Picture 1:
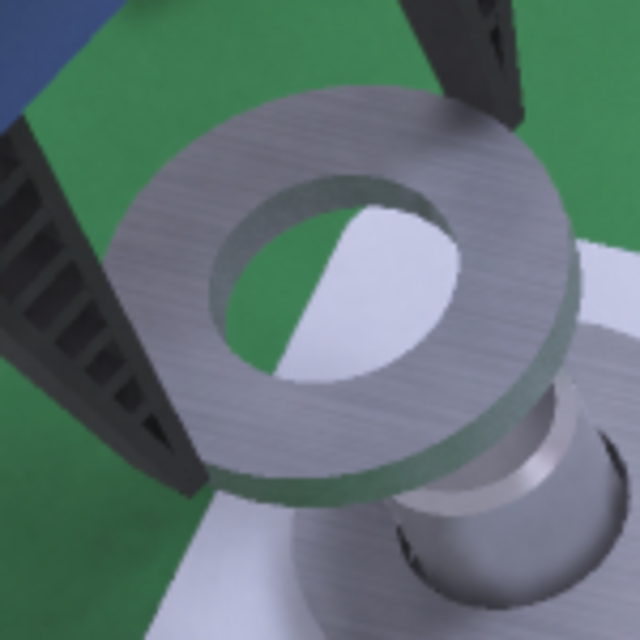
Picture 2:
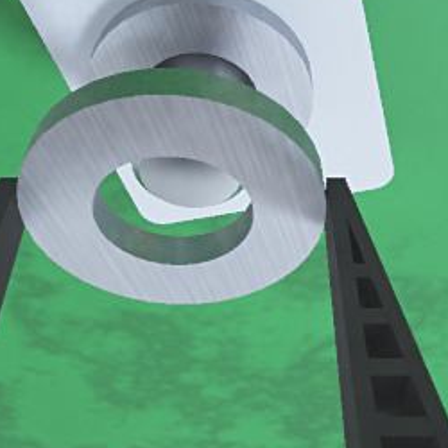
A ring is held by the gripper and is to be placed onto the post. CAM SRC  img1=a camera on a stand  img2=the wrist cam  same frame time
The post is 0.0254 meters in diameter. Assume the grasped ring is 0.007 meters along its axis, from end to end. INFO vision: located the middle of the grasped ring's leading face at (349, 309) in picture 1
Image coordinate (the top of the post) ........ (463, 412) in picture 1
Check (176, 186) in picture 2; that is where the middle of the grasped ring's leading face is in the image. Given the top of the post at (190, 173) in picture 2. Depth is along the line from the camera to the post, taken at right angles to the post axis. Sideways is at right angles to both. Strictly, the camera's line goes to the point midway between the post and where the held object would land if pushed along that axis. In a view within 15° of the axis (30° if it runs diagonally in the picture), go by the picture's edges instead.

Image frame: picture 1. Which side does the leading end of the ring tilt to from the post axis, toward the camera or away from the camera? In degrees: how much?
0.7° toward
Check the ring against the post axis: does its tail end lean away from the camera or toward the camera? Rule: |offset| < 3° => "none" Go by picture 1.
none
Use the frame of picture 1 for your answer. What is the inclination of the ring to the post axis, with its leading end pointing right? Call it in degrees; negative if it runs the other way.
-1.3
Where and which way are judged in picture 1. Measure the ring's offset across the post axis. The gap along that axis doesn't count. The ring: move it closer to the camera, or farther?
Closer
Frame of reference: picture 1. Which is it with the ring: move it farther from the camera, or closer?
Move it closer to the camera, 10 mm.
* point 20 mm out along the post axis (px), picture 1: (418, 326)
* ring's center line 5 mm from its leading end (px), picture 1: (338, 286)
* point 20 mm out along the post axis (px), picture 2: (180, 248)
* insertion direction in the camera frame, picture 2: [0.02, -0.67, 0.74]
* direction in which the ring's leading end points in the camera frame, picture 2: [0.00, -0.67, 0.74]
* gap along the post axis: 15 mm
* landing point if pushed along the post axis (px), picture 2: (184, 132)
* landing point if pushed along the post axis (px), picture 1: (384, 372)
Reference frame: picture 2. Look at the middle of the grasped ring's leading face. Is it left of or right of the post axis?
left
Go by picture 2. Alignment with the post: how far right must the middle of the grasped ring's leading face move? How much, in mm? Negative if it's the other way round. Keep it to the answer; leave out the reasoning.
2
